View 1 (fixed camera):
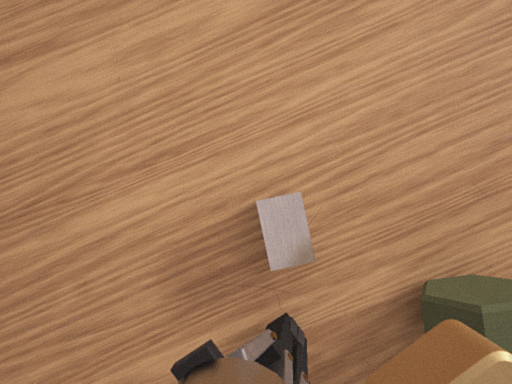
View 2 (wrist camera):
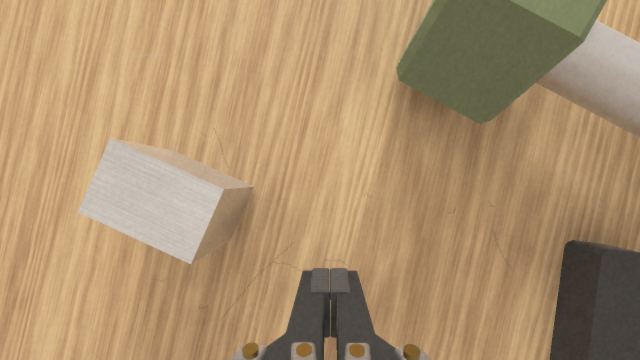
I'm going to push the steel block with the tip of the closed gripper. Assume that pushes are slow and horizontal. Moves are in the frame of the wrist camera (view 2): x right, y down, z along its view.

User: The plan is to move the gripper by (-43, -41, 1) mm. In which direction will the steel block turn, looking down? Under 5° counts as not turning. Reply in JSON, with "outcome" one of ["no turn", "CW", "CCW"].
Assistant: {"outcome": "CCW"}
